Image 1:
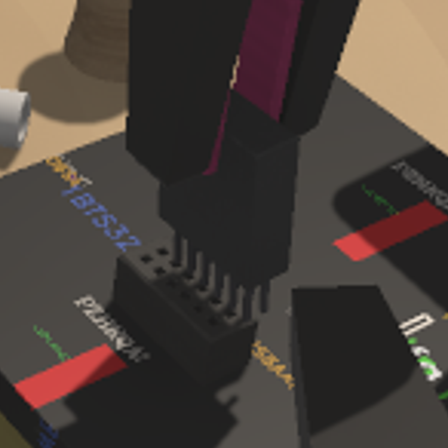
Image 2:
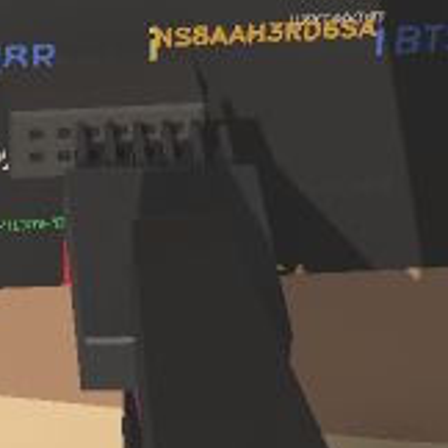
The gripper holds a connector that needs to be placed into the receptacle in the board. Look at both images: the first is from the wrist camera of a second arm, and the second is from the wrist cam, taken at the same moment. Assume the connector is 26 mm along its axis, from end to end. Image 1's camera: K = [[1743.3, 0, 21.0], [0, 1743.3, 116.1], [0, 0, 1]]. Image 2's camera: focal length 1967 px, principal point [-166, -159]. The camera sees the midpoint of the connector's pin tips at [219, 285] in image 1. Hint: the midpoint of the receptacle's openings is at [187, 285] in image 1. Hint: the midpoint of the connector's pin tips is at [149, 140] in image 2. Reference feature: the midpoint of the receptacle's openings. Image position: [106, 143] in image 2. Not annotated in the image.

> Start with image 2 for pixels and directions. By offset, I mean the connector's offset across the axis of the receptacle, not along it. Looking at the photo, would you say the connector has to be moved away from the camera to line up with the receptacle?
Yes
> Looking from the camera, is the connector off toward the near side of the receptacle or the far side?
Near side
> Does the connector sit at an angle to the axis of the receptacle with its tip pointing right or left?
right
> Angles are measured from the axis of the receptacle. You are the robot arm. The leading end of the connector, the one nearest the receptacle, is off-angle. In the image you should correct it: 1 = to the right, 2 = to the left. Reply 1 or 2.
2
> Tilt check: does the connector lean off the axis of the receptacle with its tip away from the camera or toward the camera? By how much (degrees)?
5 degrees toward
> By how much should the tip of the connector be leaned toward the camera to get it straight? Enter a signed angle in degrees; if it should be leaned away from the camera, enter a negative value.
-5°
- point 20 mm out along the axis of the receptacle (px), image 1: [210, 153]
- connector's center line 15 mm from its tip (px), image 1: [225, 187]
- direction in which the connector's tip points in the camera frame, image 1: [0.03, 0.80, 0.60]
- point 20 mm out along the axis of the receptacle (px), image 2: [140, 293]
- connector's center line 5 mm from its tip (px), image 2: [156, 179]
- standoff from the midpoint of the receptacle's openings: 2.0 mm
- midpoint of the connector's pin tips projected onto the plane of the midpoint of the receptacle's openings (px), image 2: [146, 126]
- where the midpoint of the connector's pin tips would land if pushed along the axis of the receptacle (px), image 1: [217, 297]
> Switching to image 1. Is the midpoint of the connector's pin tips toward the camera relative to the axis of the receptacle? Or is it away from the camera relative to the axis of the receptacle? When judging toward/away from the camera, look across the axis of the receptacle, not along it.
toward
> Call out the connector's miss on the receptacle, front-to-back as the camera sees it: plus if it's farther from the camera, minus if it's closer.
-1.2 mm
